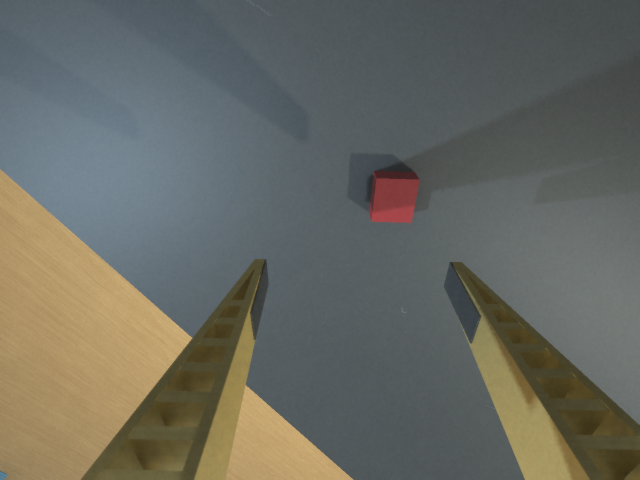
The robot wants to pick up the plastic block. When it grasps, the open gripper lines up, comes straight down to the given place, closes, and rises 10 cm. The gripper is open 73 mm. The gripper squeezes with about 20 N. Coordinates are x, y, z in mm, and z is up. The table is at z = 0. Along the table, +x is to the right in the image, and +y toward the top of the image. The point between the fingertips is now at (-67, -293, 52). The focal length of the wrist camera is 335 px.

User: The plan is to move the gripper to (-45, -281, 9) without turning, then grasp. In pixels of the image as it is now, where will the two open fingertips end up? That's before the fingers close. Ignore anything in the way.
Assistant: (324, 200) and (471, 202)

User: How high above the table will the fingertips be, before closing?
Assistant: 9 mm

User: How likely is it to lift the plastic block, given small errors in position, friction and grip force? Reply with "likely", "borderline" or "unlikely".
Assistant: borderline
